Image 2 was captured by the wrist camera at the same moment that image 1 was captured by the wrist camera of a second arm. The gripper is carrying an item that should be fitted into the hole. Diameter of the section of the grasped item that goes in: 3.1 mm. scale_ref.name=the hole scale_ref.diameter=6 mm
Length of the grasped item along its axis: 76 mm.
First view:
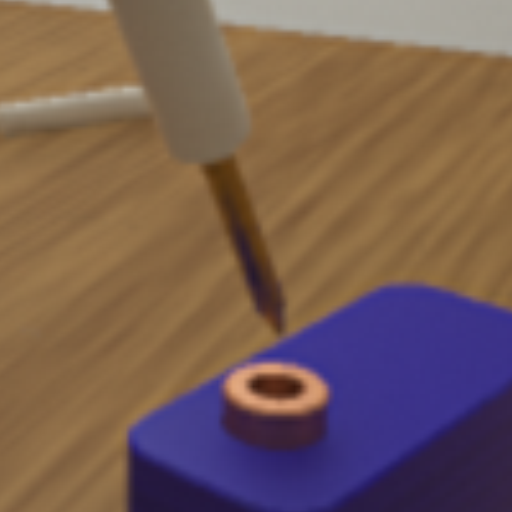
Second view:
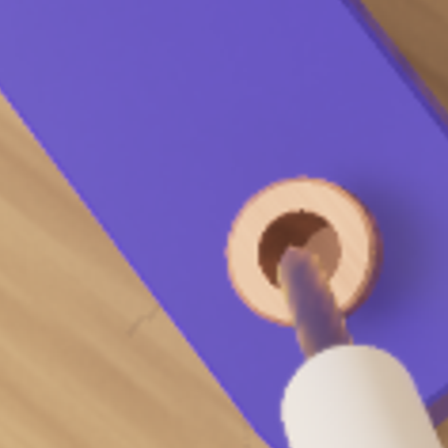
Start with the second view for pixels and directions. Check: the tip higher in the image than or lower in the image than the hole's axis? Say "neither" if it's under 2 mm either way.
neither
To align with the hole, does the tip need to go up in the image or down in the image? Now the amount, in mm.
0.1 mm up
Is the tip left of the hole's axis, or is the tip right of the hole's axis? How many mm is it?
0.5 mm right
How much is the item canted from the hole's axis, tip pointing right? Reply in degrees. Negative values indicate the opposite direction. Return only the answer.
-16
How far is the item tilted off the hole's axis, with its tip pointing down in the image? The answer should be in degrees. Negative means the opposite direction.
-22
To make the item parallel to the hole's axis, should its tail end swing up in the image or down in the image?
Up
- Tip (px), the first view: [280, 334]
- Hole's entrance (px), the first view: [276, 386]
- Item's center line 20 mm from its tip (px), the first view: [229, 193]
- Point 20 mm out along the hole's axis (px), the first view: [289, 203]
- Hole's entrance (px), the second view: [299, 252]
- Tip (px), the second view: [291, 248]
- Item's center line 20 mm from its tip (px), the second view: [331, 358]
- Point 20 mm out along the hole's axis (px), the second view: [244, 236]
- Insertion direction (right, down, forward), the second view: [0.31, -0.09, 0.95]
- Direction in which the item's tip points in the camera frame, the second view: [0.00, -0.46, 0.89]
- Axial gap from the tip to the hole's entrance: 6.2 mm
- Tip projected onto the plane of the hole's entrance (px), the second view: [306, 253]
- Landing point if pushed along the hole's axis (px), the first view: [277, 388]
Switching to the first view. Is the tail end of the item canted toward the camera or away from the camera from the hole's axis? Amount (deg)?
24° toward
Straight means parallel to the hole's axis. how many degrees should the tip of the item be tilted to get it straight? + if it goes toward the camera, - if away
+24°
